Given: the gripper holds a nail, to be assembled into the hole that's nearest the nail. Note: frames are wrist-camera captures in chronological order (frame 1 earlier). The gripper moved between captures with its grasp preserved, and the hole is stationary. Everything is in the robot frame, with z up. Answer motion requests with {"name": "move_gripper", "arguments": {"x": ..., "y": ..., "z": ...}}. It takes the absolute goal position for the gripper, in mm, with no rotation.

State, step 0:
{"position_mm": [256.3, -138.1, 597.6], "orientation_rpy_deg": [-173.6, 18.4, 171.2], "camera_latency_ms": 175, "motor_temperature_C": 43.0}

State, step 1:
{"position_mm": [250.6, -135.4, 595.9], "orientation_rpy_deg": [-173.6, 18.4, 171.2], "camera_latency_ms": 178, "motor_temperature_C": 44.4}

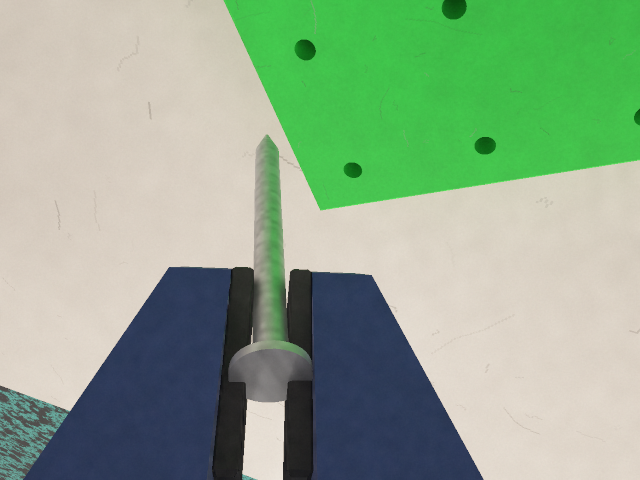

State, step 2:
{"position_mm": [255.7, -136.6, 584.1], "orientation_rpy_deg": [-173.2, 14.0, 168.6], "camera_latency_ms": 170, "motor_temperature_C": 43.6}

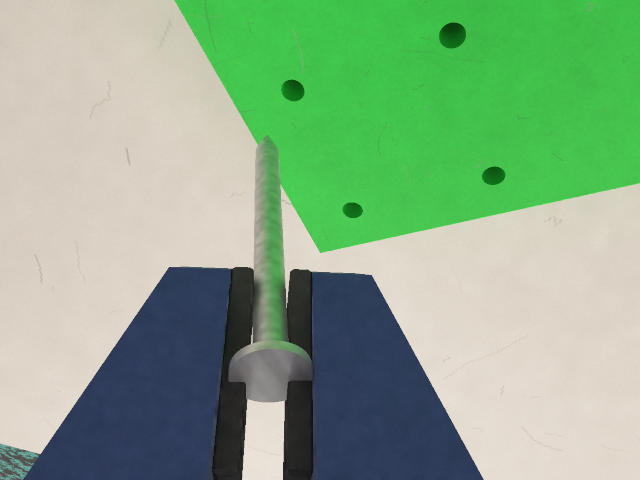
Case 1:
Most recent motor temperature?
43.6 C
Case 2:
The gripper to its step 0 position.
{"name": "move_gripper", "arguments": {"x": 256.3, "y": -138.1, "z": 597.6}}
